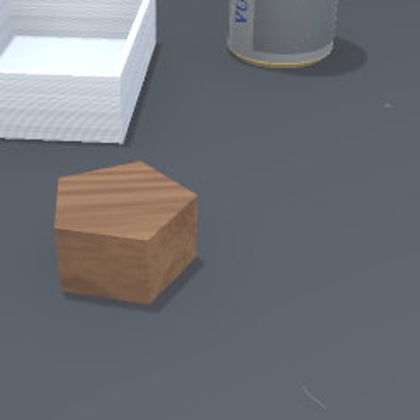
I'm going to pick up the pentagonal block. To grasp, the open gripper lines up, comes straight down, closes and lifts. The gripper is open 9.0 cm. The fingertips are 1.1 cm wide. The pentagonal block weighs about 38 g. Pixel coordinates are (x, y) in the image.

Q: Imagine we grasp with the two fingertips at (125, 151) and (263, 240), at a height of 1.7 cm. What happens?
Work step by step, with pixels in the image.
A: Way in: clear.
Between the pads: nothing. They close 0.6 cm to the side of it.
Answer: The fingers miss it, and close on air.
